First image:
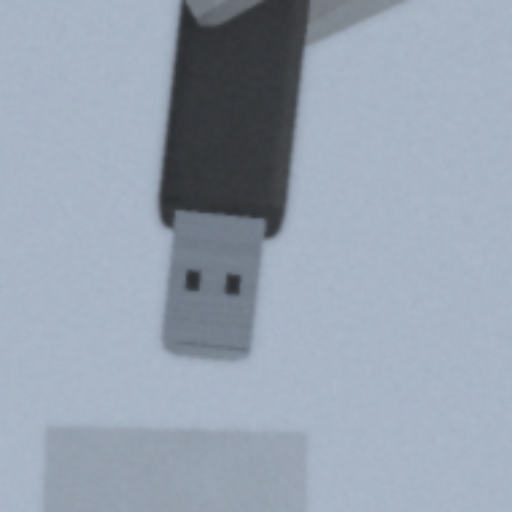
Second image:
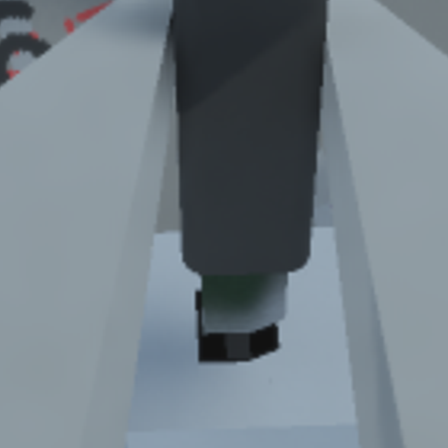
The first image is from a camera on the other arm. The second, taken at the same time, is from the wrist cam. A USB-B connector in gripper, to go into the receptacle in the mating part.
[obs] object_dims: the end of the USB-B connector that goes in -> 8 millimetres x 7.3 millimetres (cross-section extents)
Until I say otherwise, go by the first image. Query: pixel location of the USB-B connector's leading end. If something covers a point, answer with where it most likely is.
[205, 353]

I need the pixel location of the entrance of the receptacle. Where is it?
[176, 443]

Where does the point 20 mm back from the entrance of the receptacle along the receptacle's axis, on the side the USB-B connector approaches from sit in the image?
[182, 223]

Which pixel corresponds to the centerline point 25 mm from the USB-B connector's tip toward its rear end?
[236, 80]

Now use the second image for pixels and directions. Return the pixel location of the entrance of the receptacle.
[237, 324]

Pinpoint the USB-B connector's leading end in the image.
[241, 293]

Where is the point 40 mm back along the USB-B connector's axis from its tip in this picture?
[247, 1]

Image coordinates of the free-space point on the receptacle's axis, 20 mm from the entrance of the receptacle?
[242, 188]

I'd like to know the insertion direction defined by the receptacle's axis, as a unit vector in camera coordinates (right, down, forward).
[0.00, 0.74, 0.67]

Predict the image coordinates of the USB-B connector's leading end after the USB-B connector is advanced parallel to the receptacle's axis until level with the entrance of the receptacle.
[239, 346]

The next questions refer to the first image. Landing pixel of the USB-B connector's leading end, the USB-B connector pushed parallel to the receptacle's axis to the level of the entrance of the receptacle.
[202, 444]

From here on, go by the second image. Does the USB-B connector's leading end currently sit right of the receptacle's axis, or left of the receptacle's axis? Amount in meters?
right, 0.0003 m

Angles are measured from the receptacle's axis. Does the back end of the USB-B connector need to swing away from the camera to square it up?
Yes

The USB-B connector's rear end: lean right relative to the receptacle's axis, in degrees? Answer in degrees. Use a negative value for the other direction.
-1

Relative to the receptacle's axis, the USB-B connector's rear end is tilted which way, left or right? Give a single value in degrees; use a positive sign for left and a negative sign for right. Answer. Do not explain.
1

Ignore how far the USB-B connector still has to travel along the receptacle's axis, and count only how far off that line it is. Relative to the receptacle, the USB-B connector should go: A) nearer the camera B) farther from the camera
B

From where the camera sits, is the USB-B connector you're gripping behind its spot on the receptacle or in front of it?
In front
